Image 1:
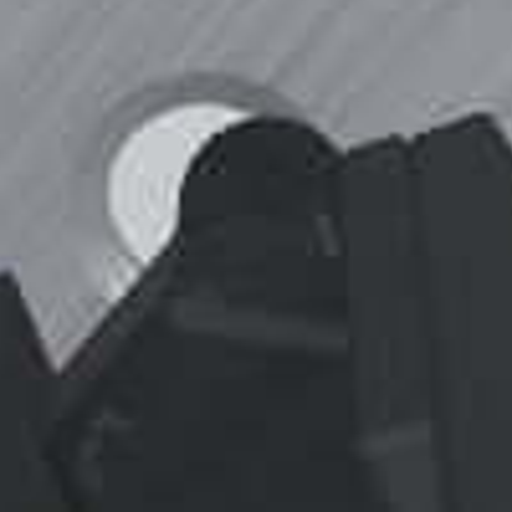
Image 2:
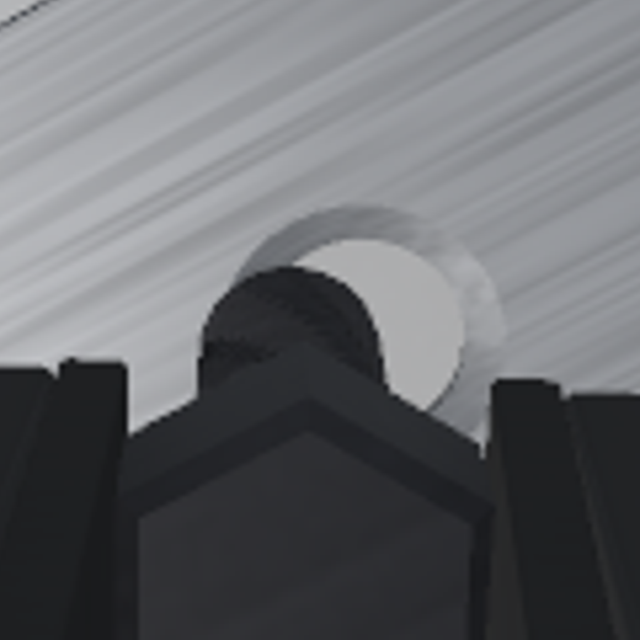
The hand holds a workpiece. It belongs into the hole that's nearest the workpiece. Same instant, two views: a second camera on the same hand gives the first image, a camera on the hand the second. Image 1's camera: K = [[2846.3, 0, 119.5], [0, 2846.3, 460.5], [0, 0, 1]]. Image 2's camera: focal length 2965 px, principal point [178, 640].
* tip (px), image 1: [269, 197]
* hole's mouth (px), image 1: [205, 206]
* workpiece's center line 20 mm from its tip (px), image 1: [252, 364]
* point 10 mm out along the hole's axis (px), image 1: [198, 278]
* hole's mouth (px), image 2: [361, 346]
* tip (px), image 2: [289, 352]
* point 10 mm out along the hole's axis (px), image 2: [361, 417]
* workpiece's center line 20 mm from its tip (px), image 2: [296, 502]
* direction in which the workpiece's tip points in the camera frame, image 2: [0.02, -0.36, 0.93]
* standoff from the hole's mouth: 1.7 mm
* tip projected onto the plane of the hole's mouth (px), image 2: [290, 341]
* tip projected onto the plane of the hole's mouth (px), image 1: [269, 186]

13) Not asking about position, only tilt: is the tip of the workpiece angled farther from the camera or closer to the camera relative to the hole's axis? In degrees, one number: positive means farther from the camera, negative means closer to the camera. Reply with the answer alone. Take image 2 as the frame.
1

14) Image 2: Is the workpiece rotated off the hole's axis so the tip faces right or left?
left

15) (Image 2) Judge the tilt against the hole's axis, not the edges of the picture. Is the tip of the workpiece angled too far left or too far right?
Too far left

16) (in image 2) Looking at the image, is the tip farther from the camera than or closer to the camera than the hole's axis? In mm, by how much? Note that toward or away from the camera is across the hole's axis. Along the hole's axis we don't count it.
0.1 mm closer
